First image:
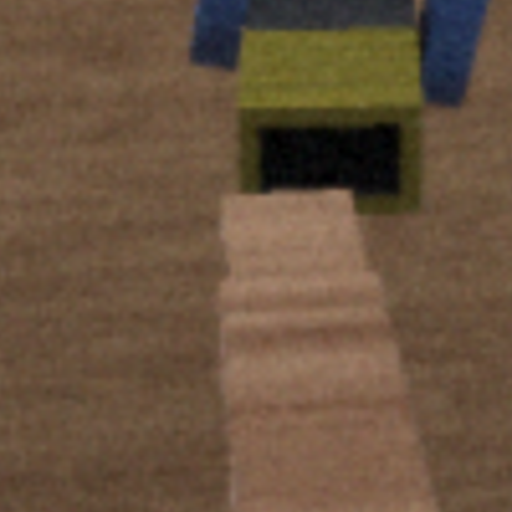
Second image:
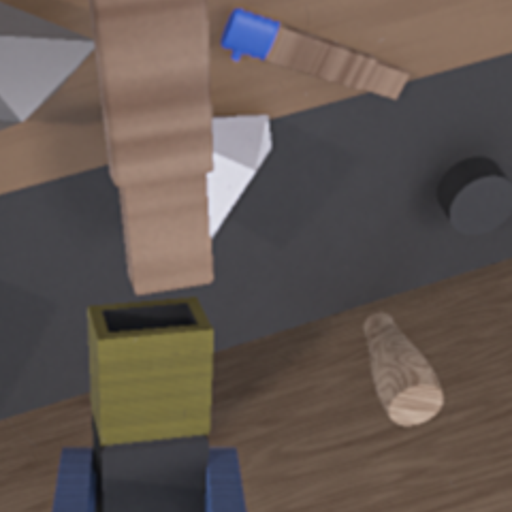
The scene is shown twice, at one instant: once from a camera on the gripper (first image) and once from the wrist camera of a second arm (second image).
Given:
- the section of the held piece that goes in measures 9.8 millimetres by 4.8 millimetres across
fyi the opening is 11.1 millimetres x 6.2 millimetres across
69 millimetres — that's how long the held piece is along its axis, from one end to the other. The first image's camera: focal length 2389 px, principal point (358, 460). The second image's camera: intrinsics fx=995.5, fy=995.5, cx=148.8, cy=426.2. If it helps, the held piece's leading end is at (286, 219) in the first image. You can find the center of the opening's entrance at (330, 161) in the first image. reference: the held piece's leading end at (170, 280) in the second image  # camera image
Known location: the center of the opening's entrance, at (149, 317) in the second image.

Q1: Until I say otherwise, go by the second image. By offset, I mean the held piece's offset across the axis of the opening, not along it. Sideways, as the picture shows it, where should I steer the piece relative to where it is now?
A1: Further left

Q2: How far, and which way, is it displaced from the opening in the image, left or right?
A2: 2.6 mm right

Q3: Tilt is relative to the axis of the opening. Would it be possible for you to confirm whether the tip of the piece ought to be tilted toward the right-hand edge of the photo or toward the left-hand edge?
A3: It ought to be tilted toward the left-hand edge.

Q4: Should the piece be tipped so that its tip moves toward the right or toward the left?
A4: Its tip should move toward the left.

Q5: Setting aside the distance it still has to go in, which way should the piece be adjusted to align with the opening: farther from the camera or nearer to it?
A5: Nearer

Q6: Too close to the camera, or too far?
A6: Too far.

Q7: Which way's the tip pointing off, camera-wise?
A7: Away from the camera.

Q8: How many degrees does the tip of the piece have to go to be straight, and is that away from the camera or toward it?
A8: 1.7°, toward the camera
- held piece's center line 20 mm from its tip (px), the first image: (305, 345)
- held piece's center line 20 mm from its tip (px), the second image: (157, 123)
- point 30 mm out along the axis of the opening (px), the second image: (149, 66)
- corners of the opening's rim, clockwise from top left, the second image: (100, 310), (187, 302), (198, 325), (108, 333)
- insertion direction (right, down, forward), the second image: [0.00, 0.83, 0.56]
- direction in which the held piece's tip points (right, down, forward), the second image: [0.09, 0.81, 0.58]
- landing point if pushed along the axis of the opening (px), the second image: (170, 302)
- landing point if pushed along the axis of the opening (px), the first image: (287, 201)
